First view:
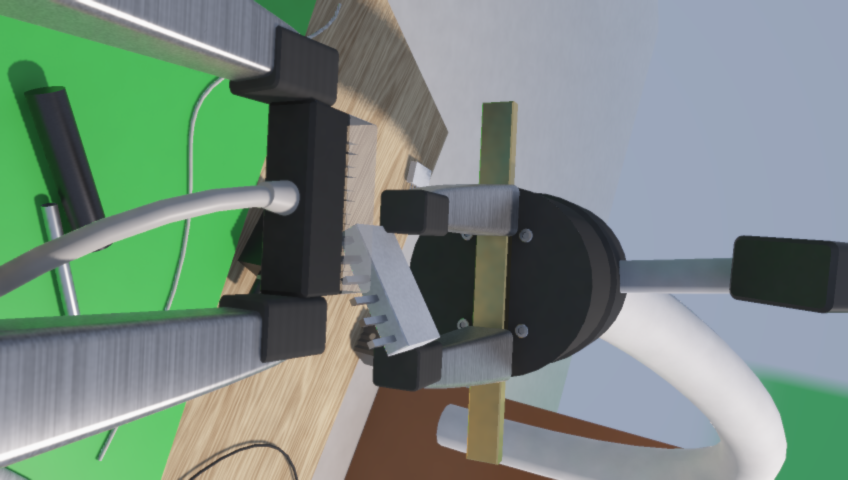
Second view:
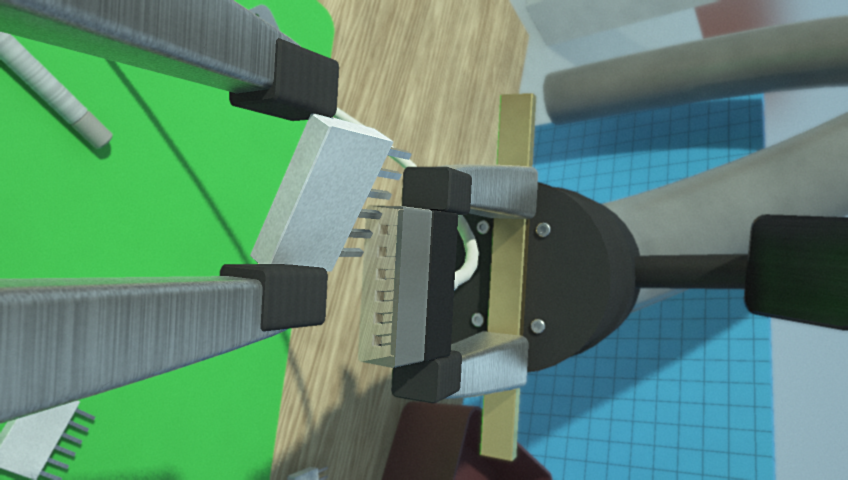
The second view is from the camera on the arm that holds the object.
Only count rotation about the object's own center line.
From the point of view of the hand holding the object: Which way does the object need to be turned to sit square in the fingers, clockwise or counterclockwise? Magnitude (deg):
29.0° counterclockwise
